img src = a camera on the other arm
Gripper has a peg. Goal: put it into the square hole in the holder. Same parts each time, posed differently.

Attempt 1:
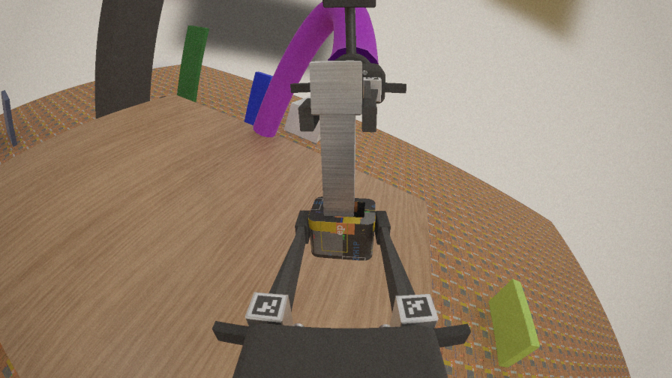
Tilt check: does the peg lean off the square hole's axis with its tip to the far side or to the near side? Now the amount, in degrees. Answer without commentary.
0°
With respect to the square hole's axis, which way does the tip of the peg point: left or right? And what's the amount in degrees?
0°
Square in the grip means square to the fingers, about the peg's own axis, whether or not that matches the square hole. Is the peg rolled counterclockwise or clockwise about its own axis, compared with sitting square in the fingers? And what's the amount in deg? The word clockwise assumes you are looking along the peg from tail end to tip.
0°
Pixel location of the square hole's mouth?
(350, 208)
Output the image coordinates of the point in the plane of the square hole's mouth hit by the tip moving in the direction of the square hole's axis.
(339, 209)
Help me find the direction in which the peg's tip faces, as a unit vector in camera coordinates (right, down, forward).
[0.02, 0.89, 0.46]

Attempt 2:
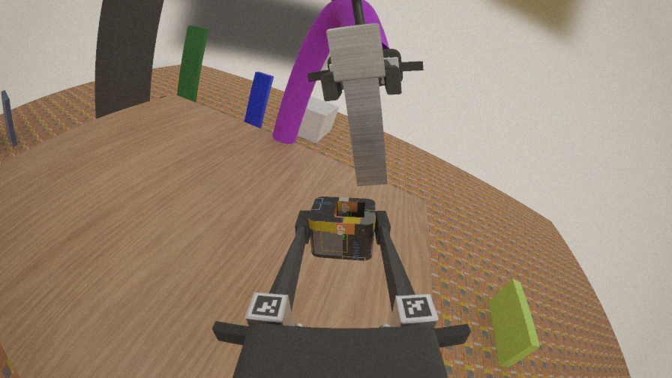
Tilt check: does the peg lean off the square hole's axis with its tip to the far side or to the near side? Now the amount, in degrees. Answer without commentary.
3° to the far side
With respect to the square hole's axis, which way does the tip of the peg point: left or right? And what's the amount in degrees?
7° right
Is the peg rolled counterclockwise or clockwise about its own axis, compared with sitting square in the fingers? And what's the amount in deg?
0°
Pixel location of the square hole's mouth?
(350, 208)
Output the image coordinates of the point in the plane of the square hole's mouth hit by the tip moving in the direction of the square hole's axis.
(370, 204)
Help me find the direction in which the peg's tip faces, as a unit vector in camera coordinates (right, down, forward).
[0.15, 0.86, 0.50]

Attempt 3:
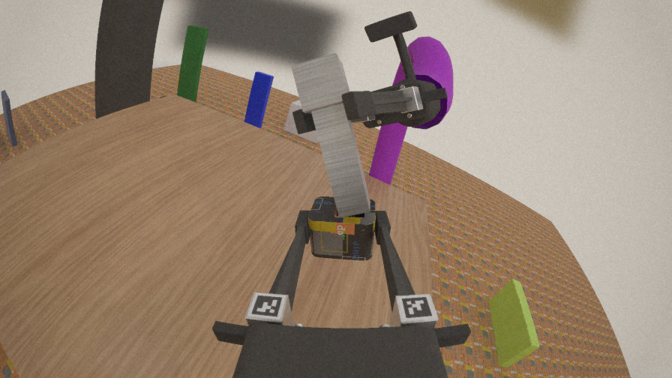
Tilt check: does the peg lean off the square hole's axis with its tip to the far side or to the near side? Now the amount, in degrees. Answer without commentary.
13° to the near side
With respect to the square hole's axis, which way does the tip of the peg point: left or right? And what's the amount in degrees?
14° right
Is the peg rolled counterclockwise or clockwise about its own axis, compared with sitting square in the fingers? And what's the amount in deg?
27° counterclockwise
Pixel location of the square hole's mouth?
(350, 208)
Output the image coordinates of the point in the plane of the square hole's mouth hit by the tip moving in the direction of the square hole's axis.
(355, 215)
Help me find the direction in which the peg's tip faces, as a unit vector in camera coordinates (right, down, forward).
[0.25, 0.94, 0.22]

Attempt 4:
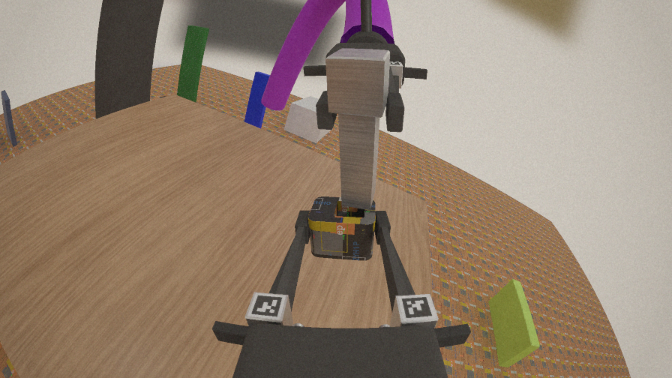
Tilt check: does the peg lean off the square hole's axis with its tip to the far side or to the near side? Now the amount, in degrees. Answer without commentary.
13° to the far side
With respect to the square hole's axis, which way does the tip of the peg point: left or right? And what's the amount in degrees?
0°
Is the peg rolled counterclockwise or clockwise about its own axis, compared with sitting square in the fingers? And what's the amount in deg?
9° clockwise
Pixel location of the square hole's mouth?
(350, 208)
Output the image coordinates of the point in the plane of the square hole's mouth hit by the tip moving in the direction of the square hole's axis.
(358, 206)
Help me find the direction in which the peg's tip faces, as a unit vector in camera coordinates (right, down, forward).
[0.04, 0.76, 0.64]

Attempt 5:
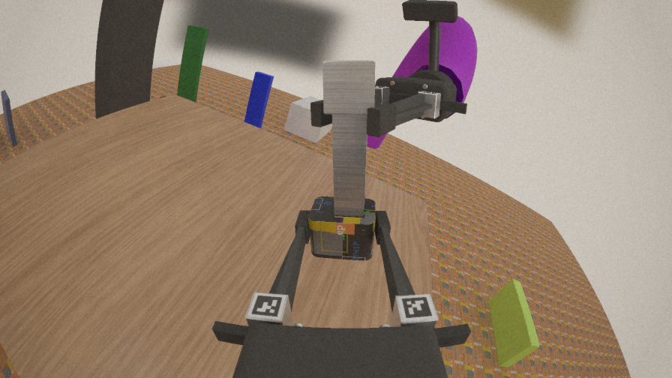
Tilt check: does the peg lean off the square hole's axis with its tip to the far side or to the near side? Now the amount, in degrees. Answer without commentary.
0°
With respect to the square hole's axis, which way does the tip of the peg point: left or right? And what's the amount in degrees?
0°
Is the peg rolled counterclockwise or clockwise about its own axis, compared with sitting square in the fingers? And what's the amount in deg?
28° counterclockwise
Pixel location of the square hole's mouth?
(350, 208)
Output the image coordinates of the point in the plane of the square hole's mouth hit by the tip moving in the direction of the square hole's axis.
(350, 208)
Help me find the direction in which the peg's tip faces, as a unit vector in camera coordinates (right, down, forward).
[0.02, 0.89, 0.46]

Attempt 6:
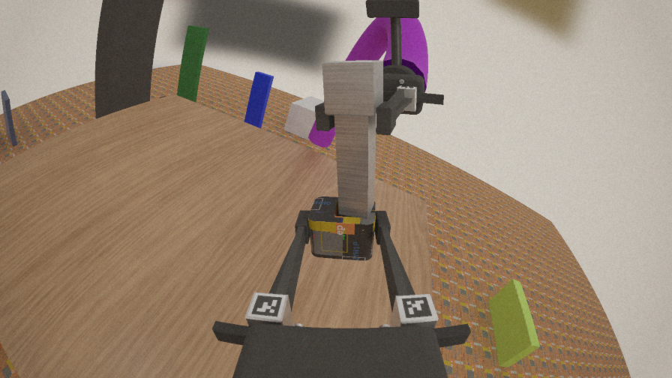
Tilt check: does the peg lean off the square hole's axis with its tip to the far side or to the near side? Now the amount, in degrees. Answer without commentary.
1° to the far side
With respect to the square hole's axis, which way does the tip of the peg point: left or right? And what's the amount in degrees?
2° right
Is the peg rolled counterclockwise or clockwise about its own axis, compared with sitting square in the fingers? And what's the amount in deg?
0°
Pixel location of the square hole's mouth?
(350, 208)
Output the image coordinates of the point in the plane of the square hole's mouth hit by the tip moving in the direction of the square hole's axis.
(357, 209)
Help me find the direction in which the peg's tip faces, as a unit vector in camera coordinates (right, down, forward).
[0.05, 0.88, 0.48]

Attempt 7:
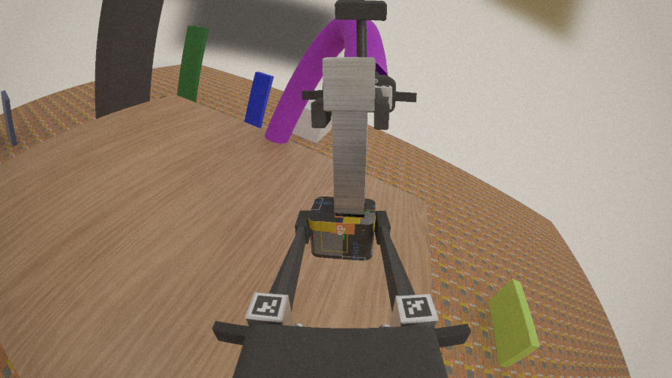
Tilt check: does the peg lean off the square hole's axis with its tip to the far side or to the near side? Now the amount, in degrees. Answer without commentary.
0°
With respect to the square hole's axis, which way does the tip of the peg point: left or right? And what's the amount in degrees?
0°
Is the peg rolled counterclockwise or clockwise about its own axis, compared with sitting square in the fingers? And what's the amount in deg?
0°
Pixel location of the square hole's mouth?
(350, 208)
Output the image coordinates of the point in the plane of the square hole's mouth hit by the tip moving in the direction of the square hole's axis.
(350, 208)
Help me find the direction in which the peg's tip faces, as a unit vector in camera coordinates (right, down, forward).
[0.02, 0.89, 0.46]

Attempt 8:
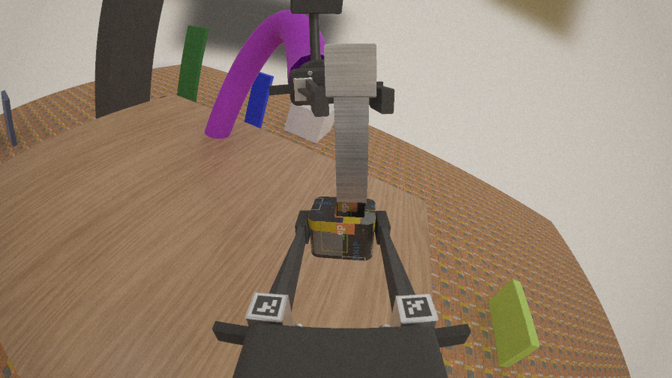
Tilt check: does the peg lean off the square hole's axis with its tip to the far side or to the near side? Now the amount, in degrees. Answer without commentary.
0°
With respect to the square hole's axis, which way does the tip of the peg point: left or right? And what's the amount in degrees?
1° right
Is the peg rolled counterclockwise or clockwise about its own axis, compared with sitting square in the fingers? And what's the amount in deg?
16° clockwise
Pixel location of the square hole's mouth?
(350, 208)
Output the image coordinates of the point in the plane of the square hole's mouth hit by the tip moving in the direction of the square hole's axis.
(352, 207)
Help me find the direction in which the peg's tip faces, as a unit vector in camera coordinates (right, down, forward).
[0.03, 0.89, 0.46]
